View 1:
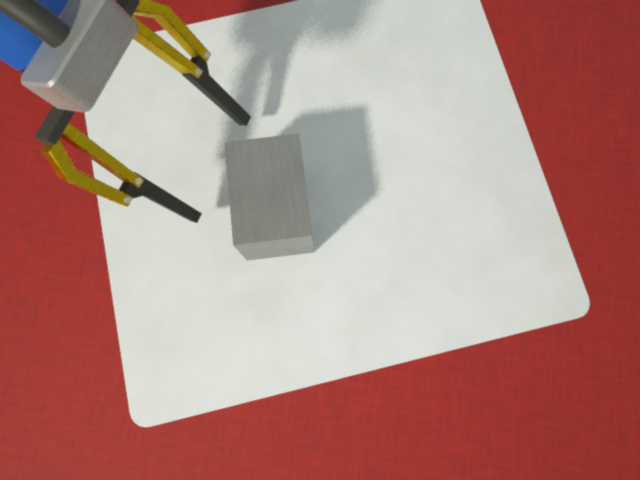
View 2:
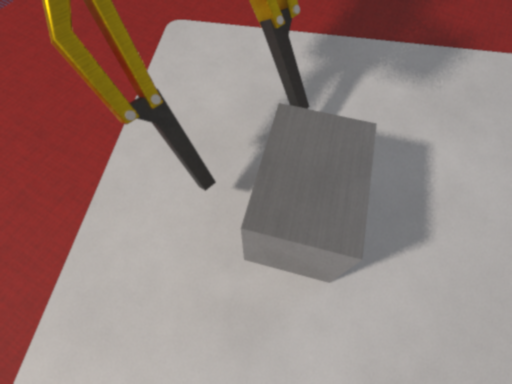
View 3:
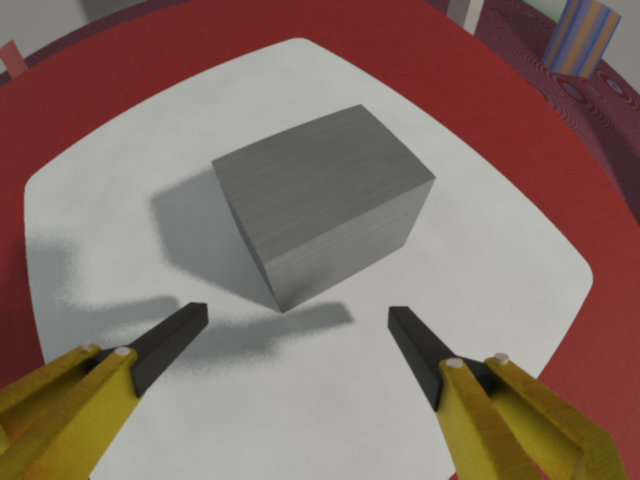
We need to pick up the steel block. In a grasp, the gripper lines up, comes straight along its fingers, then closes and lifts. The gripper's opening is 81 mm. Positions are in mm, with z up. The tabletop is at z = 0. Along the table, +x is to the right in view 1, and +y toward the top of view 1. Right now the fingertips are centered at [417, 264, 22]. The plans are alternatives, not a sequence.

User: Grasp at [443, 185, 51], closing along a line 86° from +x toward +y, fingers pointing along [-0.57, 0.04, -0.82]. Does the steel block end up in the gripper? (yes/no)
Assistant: no

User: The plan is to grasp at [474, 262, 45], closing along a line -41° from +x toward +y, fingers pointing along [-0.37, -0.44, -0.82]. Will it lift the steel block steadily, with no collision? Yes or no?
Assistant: No

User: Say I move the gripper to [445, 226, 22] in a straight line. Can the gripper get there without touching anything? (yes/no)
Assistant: no
